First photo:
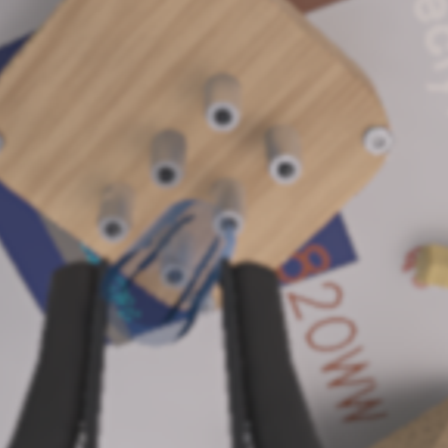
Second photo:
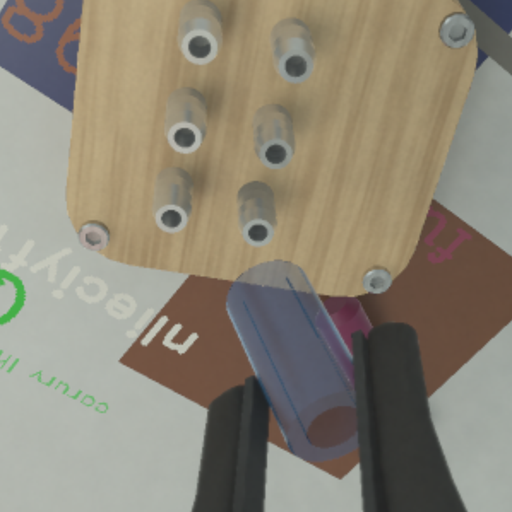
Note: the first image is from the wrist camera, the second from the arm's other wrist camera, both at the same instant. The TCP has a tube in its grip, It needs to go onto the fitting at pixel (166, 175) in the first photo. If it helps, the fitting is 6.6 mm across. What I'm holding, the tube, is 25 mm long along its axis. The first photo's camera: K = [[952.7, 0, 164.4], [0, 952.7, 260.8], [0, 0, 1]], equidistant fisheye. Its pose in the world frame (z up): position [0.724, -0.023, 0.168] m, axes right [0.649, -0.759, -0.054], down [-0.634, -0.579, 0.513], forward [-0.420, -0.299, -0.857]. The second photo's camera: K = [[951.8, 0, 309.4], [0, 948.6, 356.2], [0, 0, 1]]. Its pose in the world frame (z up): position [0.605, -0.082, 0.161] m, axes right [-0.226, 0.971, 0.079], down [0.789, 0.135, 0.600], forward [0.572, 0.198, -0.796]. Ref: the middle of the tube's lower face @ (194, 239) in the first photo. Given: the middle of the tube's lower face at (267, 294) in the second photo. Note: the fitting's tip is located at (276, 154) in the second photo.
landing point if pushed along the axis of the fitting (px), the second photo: (259, 192)
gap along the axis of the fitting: 29.7 mm
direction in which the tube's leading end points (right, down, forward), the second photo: [-0.34, -0.66, 0.67]
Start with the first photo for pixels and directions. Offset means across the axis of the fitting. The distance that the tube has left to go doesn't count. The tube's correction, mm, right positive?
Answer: -5.2 mm
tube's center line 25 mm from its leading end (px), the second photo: (333, 425)
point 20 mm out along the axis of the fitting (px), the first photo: (159, 232)
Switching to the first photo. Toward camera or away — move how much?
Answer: 4.9 mm away from the camera.
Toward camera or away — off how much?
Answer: 4.9 mm toward the camera.
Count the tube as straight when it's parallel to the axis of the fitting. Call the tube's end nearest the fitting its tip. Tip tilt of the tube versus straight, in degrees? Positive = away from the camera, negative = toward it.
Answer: +13°
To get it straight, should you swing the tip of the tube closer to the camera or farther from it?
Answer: closer
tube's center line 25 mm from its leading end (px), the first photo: (150, 297)
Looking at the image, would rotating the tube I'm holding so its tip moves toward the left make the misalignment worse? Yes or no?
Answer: No
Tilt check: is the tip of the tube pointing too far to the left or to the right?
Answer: right
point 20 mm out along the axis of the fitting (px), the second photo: (283, 215)
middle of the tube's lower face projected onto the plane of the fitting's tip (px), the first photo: (199, 151)
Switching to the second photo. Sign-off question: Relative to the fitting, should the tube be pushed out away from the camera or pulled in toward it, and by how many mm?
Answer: In toward the camera, 6.4 mm
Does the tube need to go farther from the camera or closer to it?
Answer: Closer to the camera, by 6.4 mm.
